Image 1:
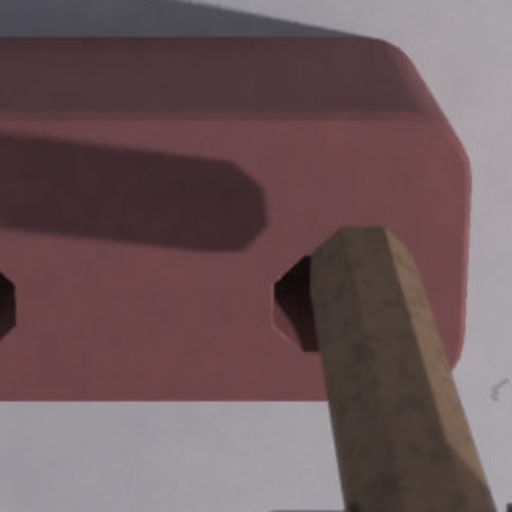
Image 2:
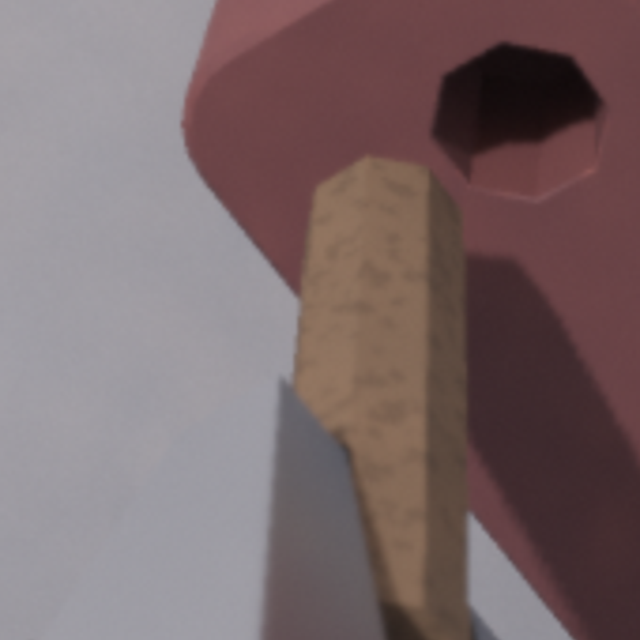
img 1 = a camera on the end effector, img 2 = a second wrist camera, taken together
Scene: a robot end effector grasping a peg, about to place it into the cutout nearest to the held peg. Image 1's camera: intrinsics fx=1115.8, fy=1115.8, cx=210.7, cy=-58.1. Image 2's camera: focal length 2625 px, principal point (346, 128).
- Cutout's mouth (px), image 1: (325, 305)
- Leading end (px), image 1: (360, 271)
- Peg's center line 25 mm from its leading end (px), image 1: (405, 456)
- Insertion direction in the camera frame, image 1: [0.00, -0.19, 0.98]
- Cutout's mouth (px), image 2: (519, 123)
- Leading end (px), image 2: (384, 227)
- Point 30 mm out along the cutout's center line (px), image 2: (499, 376)
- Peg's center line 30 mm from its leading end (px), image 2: (373, 489)
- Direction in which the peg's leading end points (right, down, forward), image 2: [0.03, -0.44, 0.90]
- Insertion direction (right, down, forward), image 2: [0.10, -0.48, 0.87]
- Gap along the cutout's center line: 9.2 mm
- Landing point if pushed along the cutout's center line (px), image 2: (395, 157)
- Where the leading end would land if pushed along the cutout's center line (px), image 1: (349, 229)

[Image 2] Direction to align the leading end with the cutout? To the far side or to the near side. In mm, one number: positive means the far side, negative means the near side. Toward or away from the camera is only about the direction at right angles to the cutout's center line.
-3.8

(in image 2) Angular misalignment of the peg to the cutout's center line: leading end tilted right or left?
Left

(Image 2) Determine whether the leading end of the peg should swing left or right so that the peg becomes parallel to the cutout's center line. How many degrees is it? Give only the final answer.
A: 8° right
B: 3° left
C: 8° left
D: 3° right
D

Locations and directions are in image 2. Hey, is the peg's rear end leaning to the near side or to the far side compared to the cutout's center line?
Near side

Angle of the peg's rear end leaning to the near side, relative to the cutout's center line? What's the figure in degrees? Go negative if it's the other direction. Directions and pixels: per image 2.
3
